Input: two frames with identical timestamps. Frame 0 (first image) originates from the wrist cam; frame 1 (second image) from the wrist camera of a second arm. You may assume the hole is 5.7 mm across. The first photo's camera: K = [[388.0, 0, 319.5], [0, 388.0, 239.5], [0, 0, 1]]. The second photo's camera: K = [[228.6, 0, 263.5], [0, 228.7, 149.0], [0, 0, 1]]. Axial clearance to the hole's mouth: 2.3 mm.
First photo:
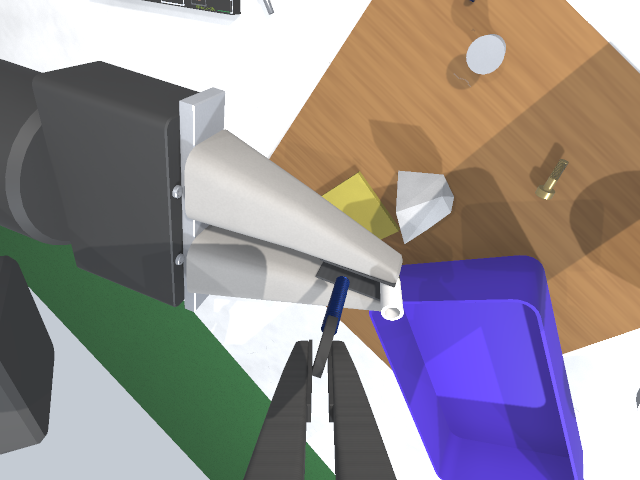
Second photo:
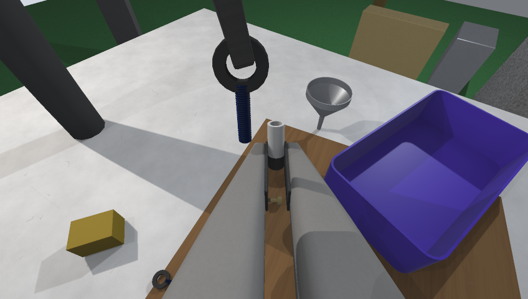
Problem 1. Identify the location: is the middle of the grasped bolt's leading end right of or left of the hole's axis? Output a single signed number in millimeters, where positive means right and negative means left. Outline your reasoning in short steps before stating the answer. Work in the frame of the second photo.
Leading end at x=245, y=140, hole at x=276, y=123
Gap along the axis ≈ 2.3 mm
Pushed straight in, it lands at x=245, y=145
Its miss has a component of 30.8 px left
Scale that way ≈ 2.36 px/mm
Offset = 30.8 / 2.36 = 13.1 mm
So: -13.1
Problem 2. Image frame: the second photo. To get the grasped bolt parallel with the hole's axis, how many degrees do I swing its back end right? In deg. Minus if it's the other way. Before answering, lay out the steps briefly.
Leading end at x=245, y=140
20 mm back along its center line: x=242, y=89
If it were straight, that would be at x=241, y=87
The difference has a component of 1.5 px right
At about 3.01 px/mm, that's 1.5 / 3.01 = 0.5 mm
Its back end leans asin(0.5 / 20) = 1° that way, so its leading end points left
So: -1
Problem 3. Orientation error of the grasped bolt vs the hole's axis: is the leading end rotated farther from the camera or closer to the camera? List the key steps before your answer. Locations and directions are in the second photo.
If it were straight, the grasped bolt would be seen about 64° from end-on
It's seen about 55° from end-on
Its back end leans 64 - 55 = 9° closer to the camera, so its leading end points farther from the camera
So: Farther
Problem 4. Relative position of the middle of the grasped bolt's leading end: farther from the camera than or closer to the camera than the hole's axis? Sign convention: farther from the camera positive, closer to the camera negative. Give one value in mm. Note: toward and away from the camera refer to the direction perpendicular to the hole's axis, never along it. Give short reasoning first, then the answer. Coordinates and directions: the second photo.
The second photo: leading end at x=245, y=140, hole at x=276, y=123
The first photo: leading end at x=342, y=281, hole at x=392, y=312
Let g be the gap along the axis, d the offset away from the second photo's camera, and s the offset to the right in the second photo
s ≈ -13.1 mm
In the second photo it looks -6.2 mm out along the axis: 0.92 g + 0.38 d + 0.03 s = -6.2
In the first photo it looks -15.8 mm across the axis (right is positive): 0.95 d - 0.3 s = -15.8
Solving: g = 2.3 mm, d = -20.8 mm
So: -20.8
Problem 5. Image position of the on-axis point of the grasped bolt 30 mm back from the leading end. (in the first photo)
x=322, y=352
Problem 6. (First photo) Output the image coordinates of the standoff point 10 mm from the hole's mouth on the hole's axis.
x=393, y=334
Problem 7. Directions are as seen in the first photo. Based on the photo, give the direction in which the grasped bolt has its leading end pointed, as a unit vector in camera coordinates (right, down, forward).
[0.23, -0.58, 0.78]
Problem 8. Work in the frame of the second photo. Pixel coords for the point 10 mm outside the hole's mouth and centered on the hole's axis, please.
x=276, y=102
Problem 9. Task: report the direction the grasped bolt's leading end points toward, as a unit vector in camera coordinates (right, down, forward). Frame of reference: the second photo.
[0.00, 0.80, 0.60]
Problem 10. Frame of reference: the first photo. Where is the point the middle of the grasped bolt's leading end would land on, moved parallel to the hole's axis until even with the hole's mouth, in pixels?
x=343, y=276
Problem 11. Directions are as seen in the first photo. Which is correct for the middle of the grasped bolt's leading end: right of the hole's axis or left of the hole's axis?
Left
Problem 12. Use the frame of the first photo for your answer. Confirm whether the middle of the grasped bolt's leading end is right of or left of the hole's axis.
Left
